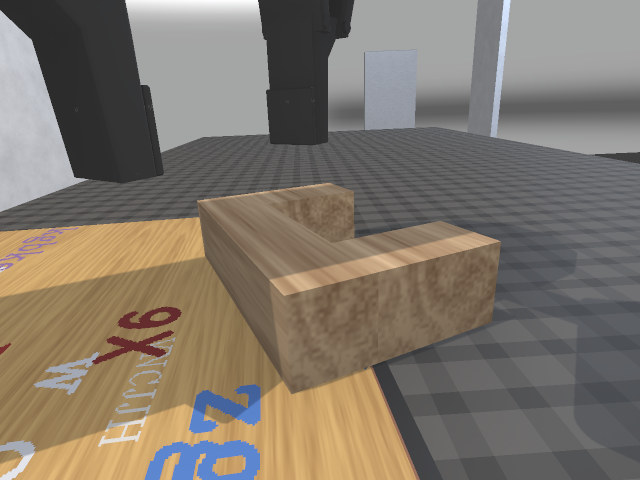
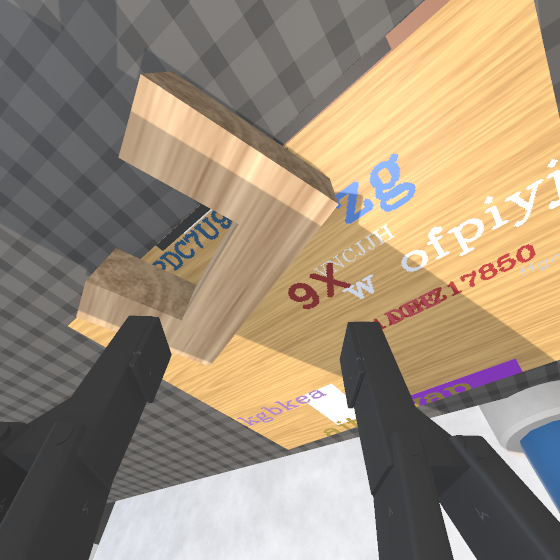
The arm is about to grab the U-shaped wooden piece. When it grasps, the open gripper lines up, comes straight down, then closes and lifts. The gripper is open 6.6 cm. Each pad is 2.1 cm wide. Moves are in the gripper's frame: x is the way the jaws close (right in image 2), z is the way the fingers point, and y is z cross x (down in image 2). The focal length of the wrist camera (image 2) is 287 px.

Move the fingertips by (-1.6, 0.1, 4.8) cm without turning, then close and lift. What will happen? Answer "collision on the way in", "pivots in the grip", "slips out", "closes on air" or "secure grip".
collision on the way in

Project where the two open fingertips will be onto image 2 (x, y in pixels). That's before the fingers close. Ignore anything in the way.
(166, 265) and (296, 268)

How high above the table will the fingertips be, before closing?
0.8 cm

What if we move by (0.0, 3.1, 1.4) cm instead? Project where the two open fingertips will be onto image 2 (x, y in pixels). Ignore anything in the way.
(191, 357) and (329, 361)

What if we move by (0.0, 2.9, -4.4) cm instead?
(140, 505) and (350, 512)

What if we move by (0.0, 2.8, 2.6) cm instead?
(195, 334) and (327, 338)

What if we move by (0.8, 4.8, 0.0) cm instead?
(205, 404) and (344, 408)

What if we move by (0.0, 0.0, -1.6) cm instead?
(149, 374) and (350, 379)

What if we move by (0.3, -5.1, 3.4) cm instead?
(175, 170) and (358, 174)

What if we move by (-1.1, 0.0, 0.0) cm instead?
(135, 335) and (312, 340)
